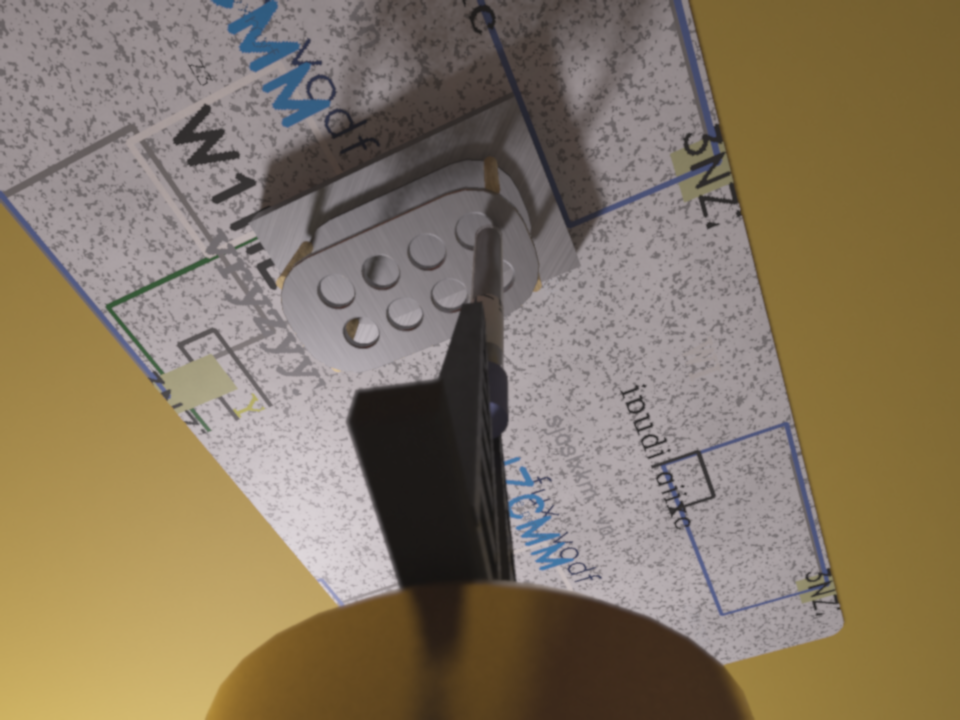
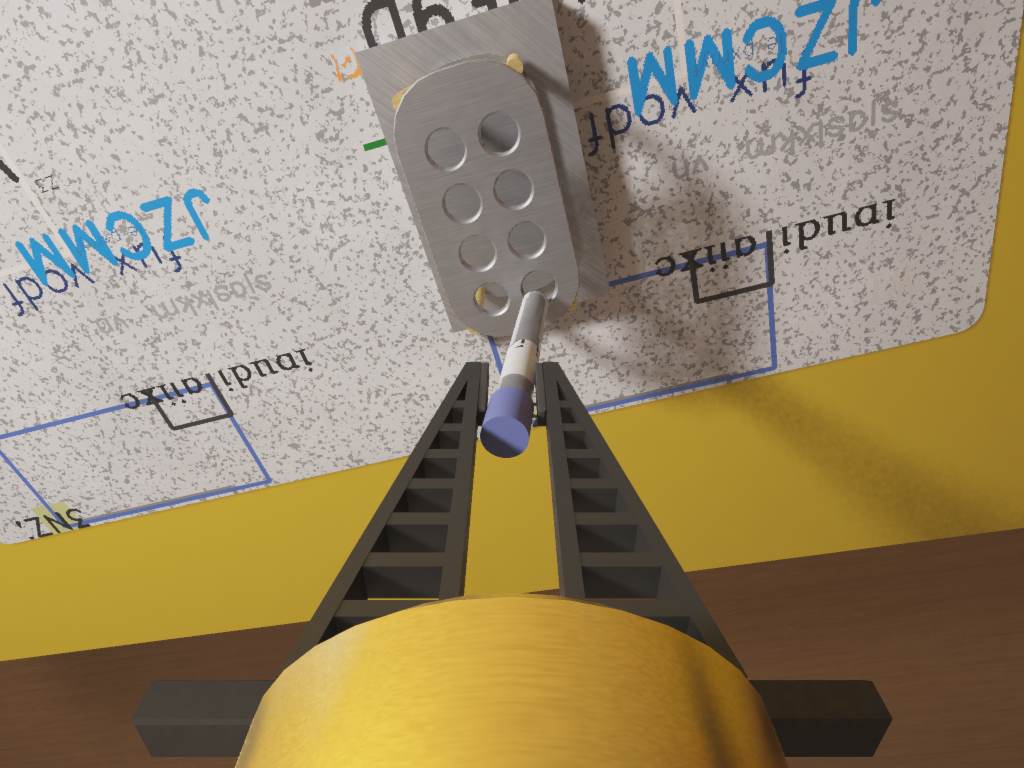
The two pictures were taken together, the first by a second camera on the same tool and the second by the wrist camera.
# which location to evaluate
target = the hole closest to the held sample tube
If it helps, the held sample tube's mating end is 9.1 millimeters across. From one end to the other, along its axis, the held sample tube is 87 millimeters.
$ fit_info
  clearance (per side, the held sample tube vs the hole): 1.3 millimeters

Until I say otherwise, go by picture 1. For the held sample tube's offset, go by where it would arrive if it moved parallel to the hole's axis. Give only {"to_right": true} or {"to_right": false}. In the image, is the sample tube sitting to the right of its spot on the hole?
{"to_right": true}

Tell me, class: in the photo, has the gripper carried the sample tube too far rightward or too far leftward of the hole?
It has carried it too far rightward.

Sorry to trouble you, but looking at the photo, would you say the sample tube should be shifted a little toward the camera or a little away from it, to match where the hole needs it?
toward

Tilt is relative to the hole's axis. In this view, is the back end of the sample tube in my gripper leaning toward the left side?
Yes

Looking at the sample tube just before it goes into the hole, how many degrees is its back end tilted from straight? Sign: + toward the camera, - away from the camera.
-7°

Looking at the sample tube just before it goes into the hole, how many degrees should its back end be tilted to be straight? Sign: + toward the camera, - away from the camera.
+7°
